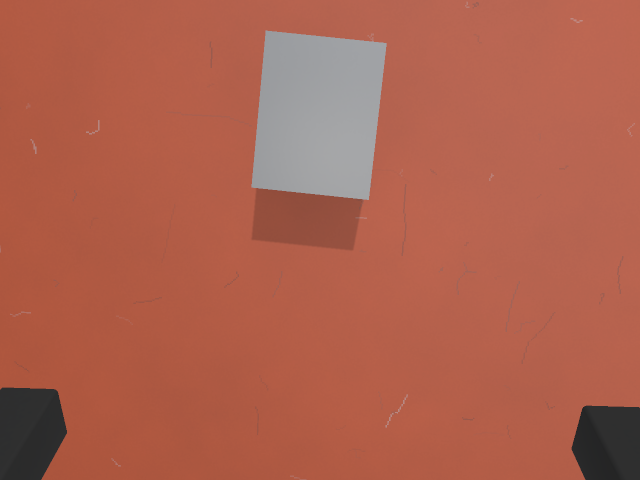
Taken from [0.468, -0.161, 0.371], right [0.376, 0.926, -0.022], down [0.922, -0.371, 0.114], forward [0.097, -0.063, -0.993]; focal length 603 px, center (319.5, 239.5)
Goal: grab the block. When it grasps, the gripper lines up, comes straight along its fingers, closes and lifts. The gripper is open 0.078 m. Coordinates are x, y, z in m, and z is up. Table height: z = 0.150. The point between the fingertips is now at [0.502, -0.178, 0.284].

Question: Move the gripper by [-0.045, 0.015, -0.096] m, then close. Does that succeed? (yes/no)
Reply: no

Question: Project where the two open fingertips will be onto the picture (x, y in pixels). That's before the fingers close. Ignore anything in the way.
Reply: [184, 134] and [443, 140]

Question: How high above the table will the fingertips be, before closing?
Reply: 0.038 m

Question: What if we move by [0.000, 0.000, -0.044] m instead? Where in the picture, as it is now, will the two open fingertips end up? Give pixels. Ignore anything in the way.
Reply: [149, 335] and [497, 345]

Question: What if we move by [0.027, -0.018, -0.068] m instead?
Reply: [157, 425] and [445, 435]

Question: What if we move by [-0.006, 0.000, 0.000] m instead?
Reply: [45, 376] and [562, 392]

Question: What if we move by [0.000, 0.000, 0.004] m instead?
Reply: [50, 423] and [587, 440]

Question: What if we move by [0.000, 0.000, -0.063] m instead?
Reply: [172, 314] and [477, 323]
